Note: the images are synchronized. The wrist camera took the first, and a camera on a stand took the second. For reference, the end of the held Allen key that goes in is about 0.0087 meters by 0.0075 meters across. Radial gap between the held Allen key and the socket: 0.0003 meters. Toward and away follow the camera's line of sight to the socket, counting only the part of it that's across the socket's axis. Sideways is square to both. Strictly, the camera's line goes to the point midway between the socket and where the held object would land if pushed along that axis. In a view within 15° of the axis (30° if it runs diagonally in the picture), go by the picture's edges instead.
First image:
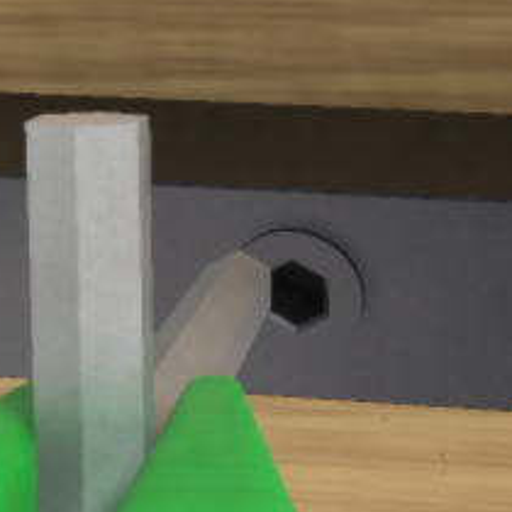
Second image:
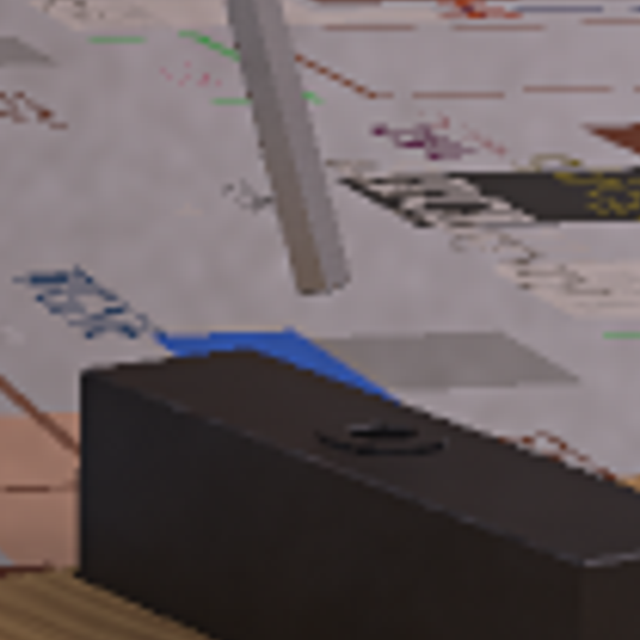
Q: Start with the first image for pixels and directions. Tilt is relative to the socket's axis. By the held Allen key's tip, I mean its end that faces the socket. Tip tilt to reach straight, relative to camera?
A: 16° toward the camera.
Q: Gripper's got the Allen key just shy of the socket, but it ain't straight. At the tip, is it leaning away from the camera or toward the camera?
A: Away
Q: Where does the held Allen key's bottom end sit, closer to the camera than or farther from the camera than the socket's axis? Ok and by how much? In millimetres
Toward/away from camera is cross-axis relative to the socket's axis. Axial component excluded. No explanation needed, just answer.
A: Closer, 10 mm
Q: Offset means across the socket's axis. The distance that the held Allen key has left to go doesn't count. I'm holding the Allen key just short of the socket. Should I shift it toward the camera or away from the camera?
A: I should shift it away from the camera.
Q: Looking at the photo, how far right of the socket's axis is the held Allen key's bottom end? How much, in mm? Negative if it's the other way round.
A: -6
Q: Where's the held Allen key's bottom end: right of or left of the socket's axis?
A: Left
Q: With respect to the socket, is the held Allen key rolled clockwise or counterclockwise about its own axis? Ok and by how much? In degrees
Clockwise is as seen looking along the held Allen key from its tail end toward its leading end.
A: 0 degrees
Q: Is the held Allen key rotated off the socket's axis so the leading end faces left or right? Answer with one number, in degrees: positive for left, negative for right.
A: 1
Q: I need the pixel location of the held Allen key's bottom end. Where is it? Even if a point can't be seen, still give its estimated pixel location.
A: (238, 285)
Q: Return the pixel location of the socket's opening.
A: (293, 296)
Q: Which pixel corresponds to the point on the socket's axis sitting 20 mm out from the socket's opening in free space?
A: (254, 367)
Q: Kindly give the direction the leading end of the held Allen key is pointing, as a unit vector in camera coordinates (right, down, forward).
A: [0.00, -0.16, 0.99]
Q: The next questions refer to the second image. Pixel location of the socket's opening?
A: (383, 431)
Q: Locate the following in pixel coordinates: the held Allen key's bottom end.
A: (324, 286)
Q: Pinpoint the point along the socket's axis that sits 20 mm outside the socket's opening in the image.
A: (388, 291)
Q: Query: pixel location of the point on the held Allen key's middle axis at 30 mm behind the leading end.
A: (271, 78)
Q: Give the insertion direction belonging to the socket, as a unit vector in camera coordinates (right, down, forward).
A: [-0.03, 0.99, 0.11]
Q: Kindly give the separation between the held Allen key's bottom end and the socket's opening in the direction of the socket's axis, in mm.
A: 22 mm
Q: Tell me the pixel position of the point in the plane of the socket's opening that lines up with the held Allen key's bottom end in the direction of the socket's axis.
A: (318, 442)
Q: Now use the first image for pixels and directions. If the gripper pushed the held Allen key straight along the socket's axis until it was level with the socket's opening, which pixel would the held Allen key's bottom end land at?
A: (284, 212)
